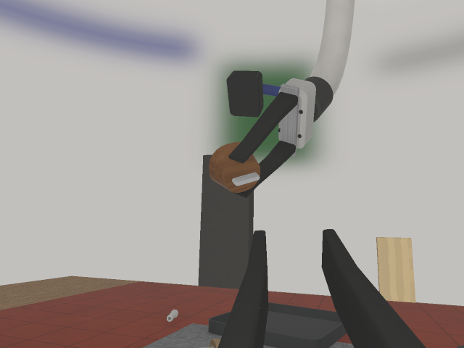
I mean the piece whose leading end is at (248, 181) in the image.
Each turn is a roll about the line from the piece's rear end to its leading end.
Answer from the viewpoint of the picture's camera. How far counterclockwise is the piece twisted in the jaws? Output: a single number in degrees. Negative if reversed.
-10
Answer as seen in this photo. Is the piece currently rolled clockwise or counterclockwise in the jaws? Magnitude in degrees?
Clockwise, 10°
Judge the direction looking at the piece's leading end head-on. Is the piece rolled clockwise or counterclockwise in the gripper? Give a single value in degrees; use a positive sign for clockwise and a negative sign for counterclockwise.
10
